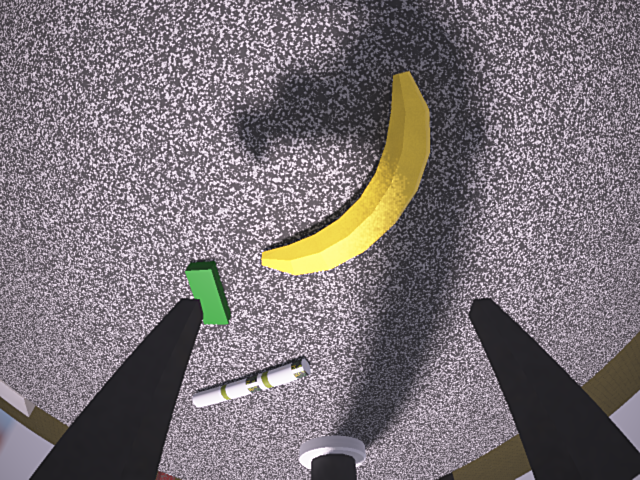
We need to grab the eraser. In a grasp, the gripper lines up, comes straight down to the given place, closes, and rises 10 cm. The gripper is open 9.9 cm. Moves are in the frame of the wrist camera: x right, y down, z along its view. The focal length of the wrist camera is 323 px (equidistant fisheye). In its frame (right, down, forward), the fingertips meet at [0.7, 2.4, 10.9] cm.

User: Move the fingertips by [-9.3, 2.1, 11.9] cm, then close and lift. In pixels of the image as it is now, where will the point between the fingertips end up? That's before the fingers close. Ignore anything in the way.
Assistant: [206, 300]

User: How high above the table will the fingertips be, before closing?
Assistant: 1.6 cm

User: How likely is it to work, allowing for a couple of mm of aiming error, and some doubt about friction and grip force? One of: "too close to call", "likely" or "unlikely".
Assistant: unlikely

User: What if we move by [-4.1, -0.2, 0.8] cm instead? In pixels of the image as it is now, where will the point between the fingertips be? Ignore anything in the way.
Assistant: [231, 299]

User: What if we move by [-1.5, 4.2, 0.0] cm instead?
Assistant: [298, 415]

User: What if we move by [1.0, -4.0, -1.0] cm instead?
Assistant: [374, 191]

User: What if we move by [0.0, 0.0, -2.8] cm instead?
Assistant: [347, 333]

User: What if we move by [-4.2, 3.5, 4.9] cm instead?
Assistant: [253, 354]

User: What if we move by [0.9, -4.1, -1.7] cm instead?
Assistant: [374, 183]

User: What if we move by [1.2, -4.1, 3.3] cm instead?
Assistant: [362, 201]
